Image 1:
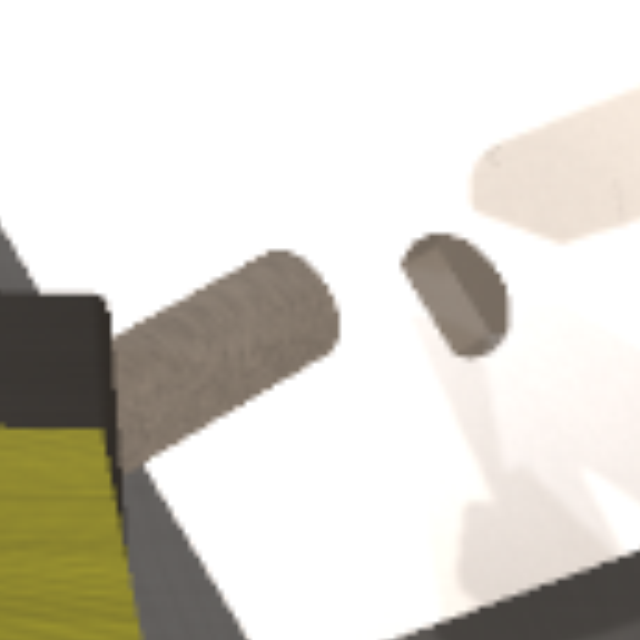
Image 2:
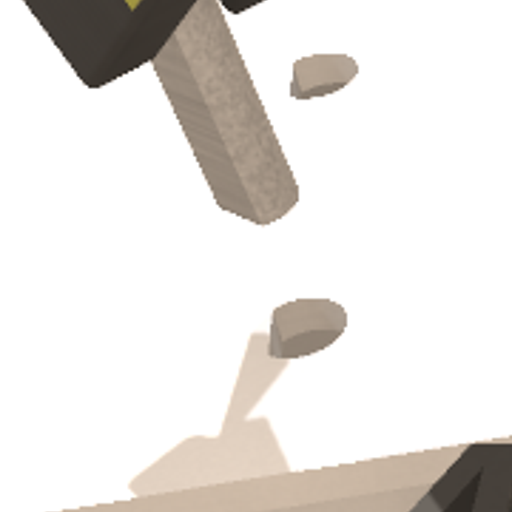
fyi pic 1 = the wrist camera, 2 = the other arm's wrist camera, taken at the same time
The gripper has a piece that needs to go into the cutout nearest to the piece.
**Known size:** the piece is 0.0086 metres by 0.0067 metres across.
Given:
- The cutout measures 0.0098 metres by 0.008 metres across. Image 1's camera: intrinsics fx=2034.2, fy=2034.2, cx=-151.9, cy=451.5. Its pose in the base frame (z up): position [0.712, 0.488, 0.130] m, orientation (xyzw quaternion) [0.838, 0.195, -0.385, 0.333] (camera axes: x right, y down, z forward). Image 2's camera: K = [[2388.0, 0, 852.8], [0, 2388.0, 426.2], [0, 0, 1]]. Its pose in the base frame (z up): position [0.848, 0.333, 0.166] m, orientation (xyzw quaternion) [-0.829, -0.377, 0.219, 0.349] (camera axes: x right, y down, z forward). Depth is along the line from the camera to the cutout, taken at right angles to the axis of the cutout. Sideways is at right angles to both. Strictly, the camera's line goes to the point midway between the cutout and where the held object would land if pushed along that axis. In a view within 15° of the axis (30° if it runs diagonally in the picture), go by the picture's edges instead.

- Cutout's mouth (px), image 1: (453, 296)
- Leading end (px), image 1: (295, 304)
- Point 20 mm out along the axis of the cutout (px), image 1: (268, 404)
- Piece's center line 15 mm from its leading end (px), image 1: (136, 395)
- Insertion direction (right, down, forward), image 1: [0.78, -0.41, 0.48]
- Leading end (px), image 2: (258, 203)
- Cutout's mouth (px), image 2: (300, 327)
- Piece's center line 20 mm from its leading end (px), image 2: (183, 36)
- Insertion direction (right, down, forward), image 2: [0.10, 0.74, 0.66]
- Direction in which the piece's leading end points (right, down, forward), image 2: [0.19, 0.72, 0.66]
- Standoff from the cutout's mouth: 12.2 mm
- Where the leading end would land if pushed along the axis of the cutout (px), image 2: (289, 298)
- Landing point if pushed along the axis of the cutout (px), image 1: (405, 243)
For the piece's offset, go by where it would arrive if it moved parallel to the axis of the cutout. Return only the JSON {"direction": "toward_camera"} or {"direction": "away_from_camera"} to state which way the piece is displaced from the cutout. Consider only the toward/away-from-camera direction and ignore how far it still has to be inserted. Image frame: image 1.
{"direction": "away_from_camera"}
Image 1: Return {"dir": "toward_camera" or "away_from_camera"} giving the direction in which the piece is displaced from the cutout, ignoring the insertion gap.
{"dir": "away_from_camera"}
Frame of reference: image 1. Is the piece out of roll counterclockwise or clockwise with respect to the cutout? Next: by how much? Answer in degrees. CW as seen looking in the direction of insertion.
Counterclockwise, 43 deg
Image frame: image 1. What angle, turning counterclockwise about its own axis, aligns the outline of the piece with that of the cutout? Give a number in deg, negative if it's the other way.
-43
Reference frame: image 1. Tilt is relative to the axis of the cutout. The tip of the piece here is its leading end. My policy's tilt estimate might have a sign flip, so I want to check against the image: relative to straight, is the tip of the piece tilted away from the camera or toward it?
The tip is tilted toward the camera.
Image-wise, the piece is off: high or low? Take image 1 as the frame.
High
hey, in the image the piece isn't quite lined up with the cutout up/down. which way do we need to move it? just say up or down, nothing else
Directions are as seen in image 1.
down
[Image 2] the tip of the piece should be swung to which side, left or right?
left
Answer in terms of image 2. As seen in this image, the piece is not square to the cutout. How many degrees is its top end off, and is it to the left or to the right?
5 degrees, to the left
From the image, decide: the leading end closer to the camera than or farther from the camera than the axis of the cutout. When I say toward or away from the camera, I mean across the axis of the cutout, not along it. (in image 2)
Farther
